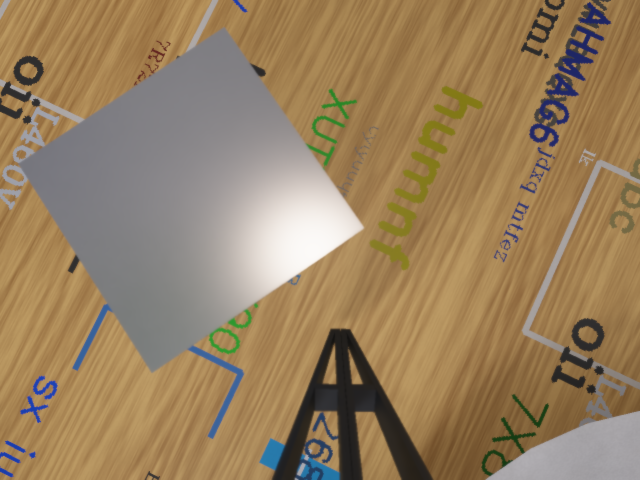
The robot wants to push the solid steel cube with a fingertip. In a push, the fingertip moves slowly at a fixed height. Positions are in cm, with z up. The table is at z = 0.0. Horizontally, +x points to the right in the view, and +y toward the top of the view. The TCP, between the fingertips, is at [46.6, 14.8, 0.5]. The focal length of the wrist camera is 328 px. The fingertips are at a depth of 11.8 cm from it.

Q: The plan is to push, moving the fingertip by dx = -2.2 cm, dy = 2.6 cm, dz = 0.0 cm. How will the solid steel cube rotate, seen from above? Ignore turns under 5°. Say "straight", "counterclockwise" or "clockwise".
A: straight

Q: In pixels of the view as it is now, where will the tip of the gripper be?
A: [279, 261]

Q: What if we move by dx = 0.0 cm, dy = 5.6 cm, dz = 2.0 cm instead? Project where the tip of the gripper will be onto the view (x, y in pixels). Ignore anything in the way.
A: [342, 165]
